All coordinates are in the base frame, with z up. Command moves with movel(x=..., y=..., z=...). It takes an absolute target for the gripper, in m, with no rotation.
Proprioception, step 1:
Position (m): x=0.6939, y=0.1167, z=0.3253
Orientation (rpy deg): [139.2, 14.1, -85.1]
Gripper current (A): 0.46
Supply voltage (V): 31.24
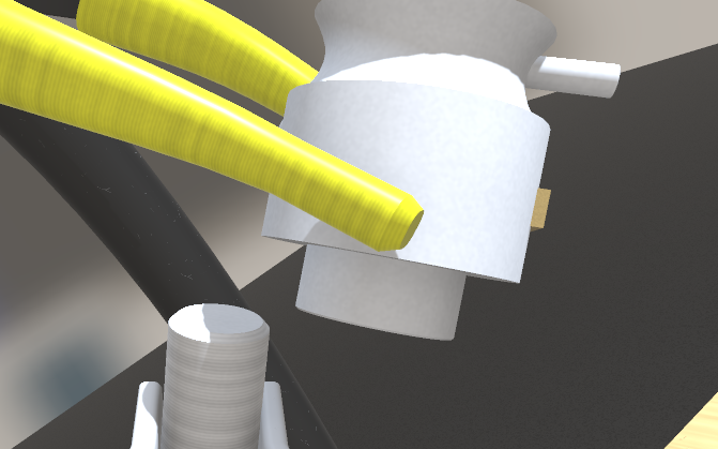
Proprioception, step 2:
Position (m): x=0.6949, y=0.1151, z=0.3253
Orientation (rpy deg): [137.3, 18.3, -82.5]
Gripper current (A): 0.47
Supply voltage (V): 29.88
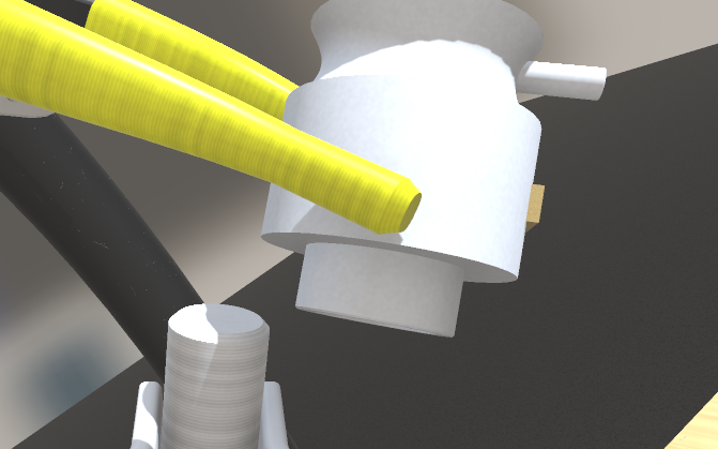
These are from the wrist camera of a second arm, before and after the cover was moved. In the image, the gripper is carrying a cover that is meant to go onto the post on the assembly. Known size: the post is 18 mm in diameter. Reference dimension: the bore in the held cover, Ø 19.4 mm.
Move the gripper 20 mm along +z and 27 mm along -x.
movel(x=0.6679, y=0.1151, z=0.3453)
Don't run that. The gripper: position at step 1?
x=0.6939, y=0.1167, z=0.3253
